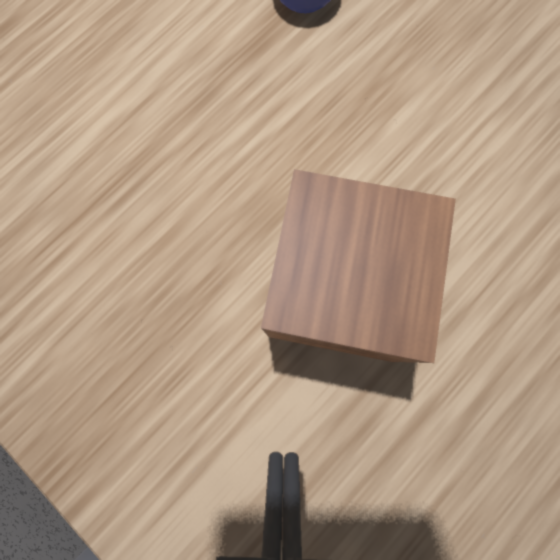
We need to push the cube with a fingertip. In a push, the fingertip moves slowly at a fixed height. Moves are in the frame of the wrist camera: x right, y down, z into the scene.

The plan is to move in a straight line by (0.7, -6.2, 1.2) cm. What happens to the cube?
It slides, and turns clockwise by about 20° (seen from above).

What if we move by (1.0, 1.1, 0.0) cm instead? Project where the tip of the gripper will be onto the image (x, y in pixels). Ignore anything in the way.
(312, 505)

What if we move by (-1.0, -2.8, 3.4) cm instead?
(260, 371)

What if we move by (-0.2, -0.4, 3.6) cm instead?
(279, 426)

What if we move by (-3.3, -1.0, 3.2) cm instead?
(205, 416)

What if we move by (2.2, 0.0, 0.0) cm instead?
(346, 474)

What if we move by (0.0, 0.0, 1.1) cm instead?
(283, 460)

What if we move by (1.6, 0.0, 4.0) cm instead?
(318, 431)
